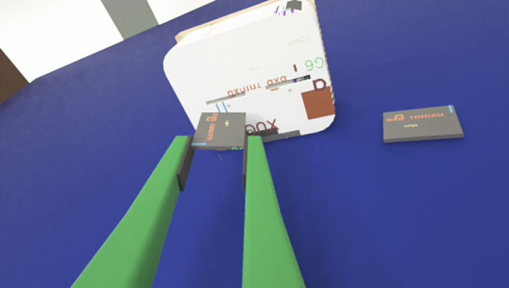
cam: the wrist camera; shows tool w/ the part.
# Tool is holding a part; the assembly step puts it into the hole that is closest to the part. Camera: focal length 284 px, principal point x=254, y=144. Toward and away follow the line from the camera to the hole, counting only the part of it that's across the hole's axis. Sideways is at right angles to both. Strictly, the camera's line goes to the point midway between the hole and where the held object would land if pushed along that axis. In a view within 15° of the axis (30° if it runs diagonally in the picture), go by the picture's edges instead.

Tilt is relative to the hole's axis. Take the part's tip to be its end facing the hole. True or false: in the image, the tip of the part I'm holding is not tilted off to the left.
False

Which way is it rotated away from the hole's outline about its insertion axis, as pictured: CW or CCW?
CW

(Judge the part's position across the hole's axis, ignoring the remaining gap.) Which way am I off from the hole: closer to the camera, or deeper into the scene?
Deeper into the scene.

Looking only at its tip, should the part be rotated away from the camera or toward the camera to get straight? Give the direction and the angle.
Toward the camera, 5.1°

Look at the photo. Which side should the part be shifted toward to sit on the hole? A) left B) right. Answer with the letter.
A

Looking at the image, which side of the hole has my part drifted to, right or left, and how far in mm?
Right, 2.5 mm

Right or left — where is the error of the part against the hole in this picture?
Right
